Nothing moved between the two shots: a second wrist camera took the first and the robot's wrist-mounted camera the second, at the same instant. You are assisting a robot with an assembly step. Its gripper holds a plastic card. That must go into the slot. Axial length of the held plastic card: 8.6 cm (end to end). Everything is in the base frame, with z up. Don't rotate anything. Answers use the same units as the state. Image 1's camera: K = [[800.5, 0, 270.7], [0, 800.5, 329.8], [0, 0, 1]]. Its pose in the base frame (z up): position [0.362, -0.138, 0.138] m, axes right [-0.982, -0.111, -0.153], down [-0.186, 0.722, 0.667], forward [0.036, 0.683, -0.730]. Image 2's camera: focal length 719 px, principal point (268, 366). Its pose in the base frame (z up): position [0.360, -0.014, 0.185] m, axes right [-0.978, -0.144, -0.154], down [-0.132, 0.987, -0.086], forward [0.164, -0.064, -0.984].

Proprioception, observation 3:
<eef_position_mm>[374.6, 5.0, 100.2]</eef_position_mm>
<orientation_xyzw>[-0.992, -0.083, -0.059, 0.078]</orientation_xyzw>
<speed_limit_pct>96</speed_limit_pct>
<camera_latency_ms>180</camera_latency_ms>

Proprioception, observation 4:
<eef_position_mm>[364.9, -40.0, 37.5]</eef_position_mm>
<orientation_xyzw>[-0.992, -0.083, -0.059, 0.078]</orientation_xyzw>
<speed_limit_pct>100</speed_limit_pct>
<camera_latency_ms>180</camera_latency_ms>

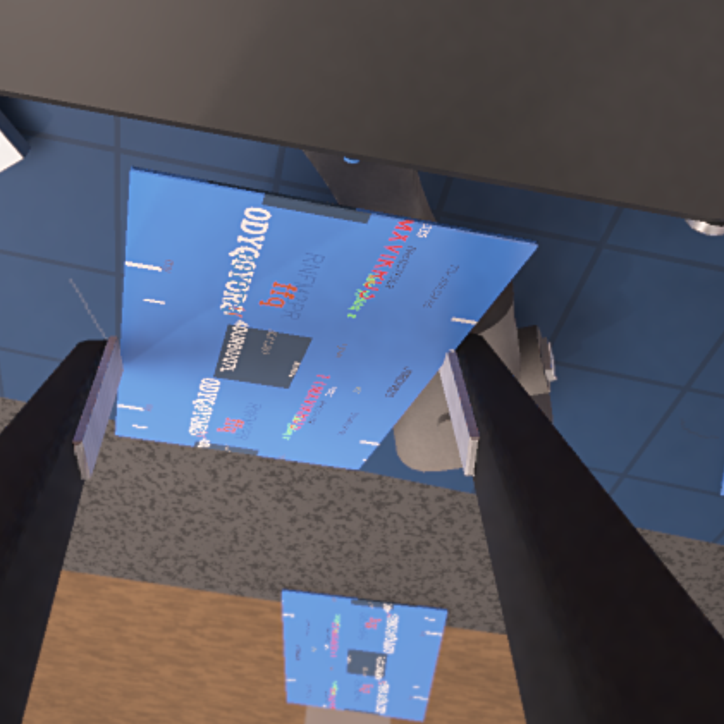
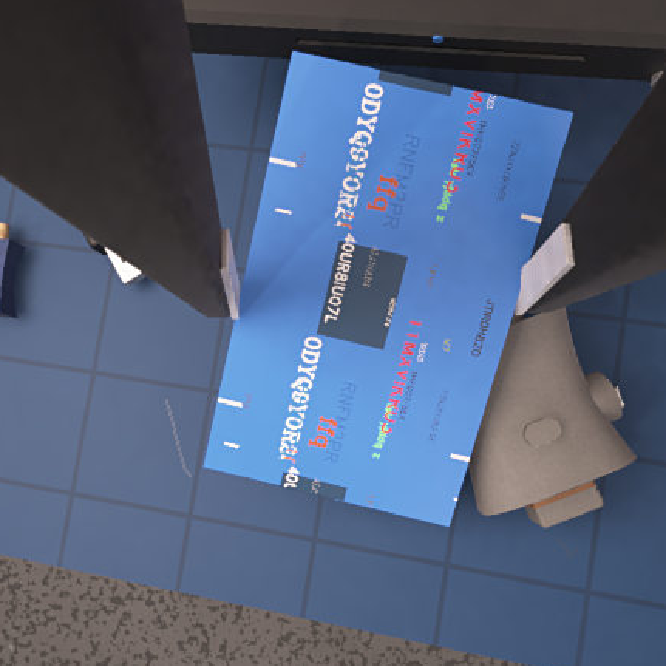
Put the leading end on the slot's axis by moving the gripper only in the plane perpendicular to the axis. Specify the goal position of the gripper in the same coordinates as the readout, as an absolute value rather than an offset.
[364.8, -40.0, 34.5]
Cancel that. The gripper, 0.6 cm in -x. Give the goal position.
[358.9, -40.0, 37.5]
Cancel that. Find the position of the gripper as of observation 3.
[374.6, 5.0, 100.2]
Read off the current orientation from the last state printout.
[-0.992, -0.083, -0.059, 0.078]
